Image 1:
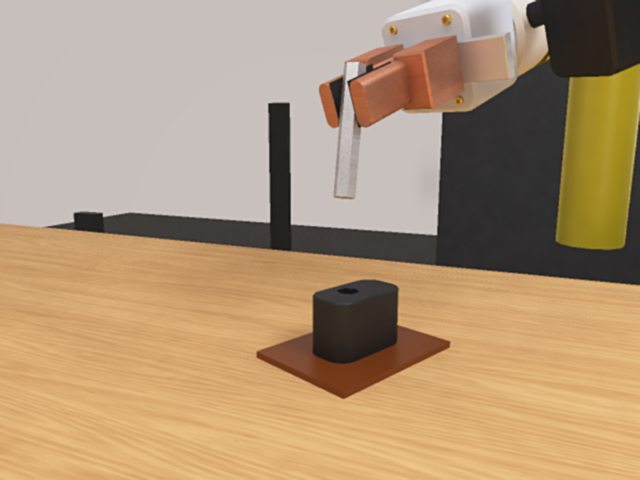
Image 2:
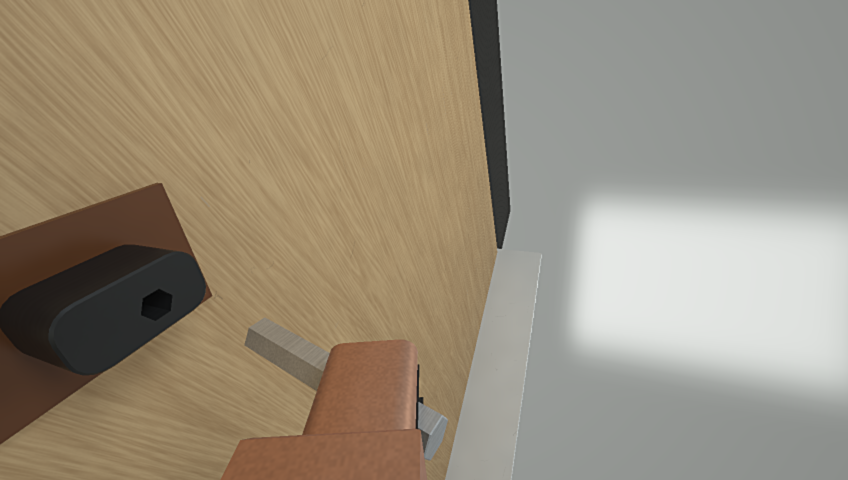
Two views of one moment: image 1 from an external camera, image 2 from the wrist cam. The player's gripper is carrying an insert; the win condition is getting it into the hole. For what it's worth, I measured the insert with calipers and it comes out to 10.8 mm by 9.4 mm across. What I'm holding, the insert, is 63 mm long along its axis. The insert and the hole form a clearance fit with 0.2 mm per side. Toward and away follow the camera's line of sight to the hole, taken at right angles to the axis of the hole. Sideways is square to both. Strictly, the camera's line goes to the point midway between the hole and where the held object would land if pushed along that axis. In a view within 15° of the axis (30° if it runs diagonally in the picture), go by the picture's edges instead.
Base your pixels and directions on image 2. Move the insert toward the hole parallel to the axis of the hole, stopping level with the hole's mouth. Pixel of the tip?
(161, 310)
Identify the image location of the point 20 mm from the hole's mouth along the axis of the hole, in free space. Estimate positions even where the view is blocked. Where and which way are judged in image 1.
(348, 250)
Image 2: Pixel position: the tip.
(259, 333)
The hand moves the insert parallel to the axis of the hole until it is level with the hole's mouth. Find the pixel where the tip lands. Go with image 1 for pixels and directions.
(343, 290)
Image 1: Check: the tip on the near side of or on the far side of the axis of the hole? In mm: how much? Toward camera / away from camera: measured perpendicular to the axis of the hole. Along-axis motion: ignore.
1.6 mm to the far side
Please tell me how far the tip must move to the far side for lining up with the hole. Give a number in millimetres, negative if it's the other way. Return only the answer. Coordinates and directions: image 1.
-1.6
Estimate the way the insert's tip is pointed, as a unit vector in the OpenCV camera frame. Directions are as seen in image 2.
[-0.85, -0.24, 0.47]
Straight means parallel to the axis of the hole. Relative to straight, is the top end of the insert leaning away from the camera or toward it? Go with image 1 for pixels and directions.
It leans 11 degrees away from the camera.
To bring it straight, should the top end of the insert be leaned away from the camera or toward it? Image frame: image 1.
Lean it 11 degrees toward the camera.
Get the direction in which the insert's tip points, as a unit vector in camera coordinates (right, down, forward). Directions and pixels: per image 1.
[-0.08, 1.00, 0.00]
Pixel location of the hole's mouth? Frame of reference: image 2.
(157, 304)
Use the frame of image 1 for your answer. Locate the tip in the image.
(344, 198)
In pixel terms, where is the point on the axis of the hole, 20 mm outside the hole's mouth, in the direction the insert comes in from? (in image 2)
(197, 314)
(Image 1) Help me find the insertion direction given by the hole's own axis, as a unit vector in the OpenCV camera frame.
[0.00, 0.98, 0.19]
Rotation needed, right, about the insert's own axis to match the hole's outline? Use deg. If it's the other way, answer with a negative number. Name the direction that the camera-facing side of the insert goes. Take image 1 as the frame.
2
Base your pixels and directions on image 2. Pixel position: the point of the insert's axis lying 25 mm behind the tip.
(317, 367)
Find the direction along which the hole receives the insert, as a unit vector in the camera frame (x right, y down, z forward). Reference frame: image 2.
[-0.93, -0.09, 0.36]
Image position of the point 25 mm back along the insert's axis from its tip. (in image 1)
(348, 145)
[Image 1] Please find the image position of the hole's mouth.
(348, 291)
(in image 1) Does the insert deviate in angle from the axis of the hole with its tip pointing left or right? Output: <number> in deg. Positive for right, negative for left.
-4
